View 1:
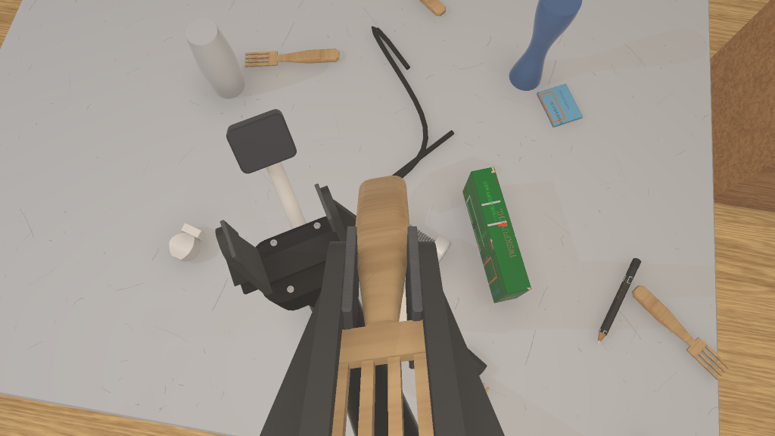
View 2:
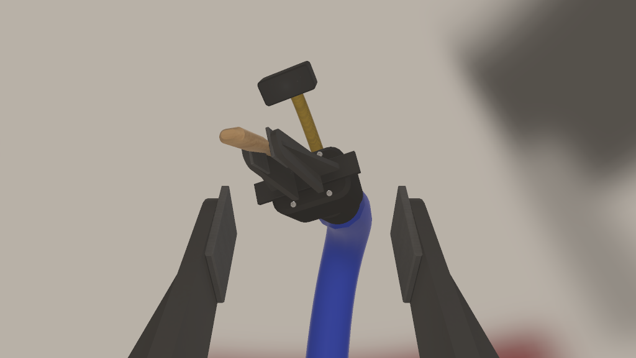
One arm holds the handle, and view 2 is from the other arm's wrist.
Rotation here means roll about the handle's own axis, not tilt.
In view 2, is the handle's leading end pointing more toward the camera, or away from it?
Toward

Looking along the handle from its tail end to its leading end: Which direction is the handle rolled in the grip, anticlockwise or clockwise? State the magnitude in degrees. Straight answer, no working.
Anticlockwise, 11°

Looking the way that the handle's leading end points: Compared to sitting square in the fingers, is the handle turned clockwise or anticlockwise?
Anticlockwise

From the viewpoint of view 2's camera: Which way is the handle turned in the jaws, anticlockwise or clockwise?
Clockwise
